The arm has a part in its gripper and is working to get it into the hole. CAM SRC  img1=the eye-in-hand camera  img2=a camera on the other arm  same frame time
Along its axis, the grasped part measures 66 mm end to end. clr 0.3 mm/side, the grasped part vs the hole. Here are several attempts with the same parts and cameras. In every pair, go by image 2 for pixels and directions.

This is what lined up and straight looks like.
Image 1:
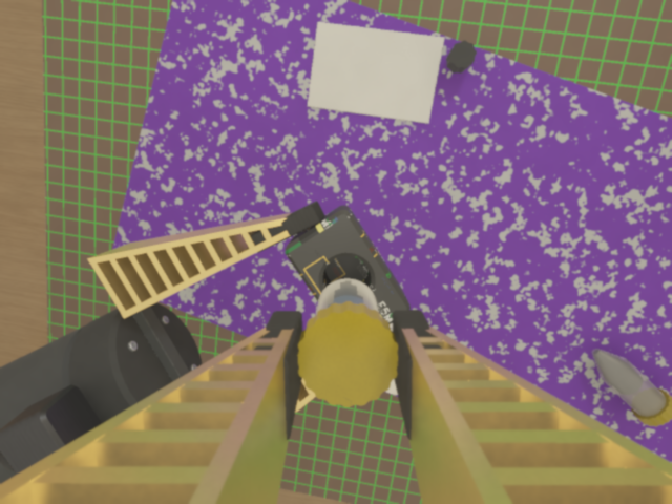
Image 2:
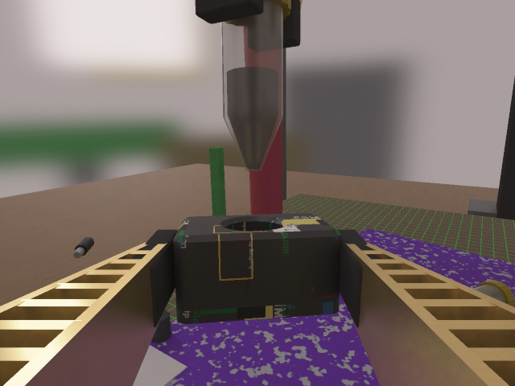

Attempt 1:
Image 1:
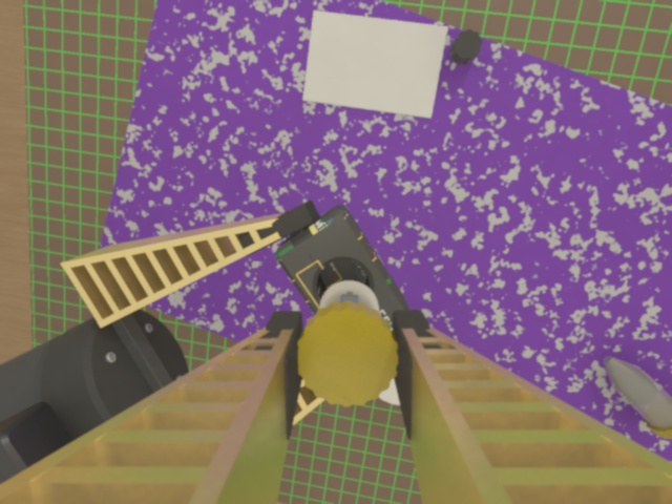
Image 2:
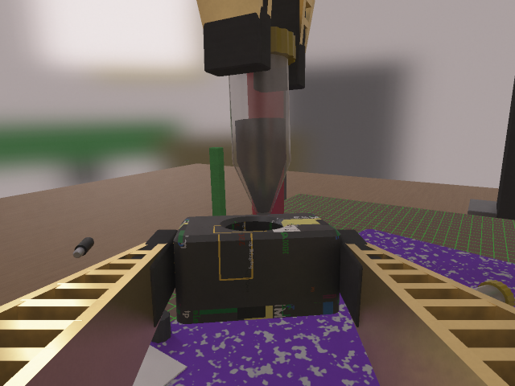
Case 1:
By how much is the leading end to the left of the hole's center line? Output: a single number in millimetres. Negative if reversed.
-3.8
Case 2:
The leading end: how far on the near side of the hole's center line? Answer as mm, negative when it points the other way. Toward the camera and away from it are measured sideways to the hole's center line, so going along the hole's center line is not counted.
-1.2
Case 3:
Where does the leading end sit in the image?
(263, 213)

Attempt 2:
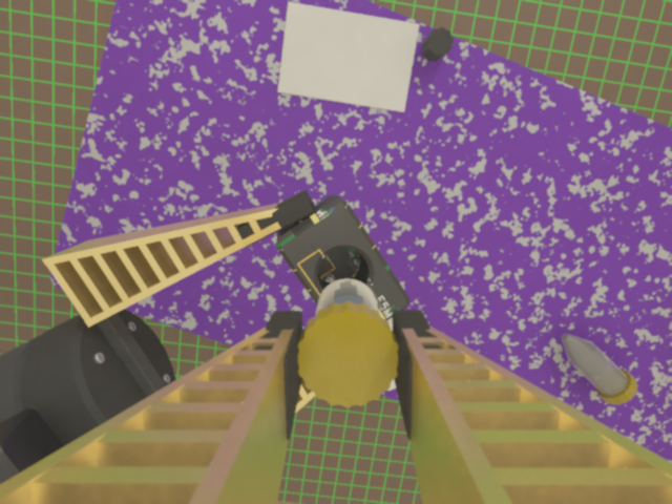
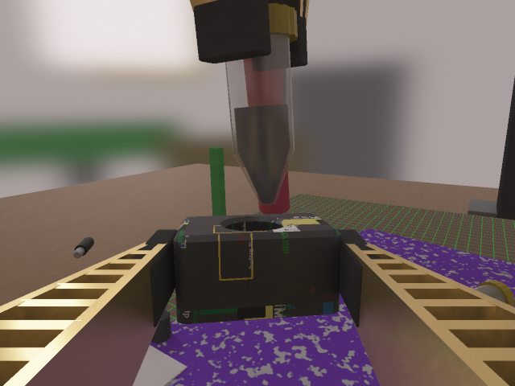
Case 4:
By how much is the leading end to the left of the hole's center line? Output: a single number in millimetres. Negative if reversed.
-5.4
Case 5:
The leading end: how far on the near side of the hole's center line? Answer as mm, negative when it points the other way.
2.4
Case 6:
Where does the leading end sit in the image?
(267, 203)

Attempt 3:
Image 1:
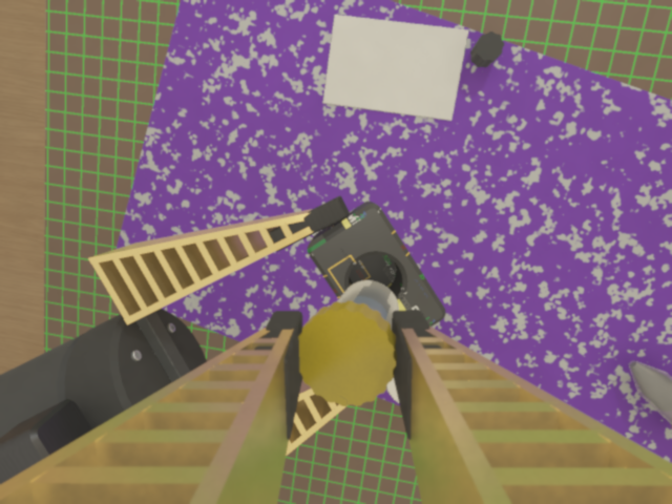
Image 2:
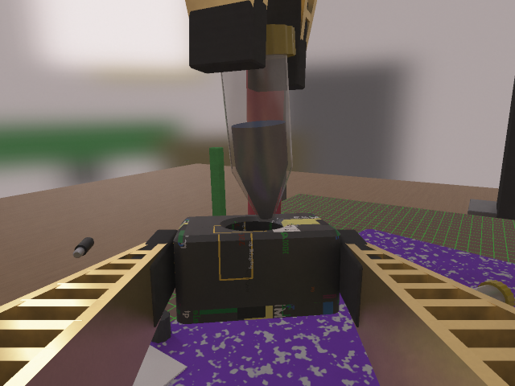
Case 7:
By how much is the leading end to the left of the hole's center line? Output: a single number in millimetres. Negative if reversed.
-4.7
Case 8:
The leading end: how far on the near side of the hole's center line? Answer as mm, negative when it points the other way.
2.3
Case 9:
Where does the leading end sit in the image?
(266, 219)
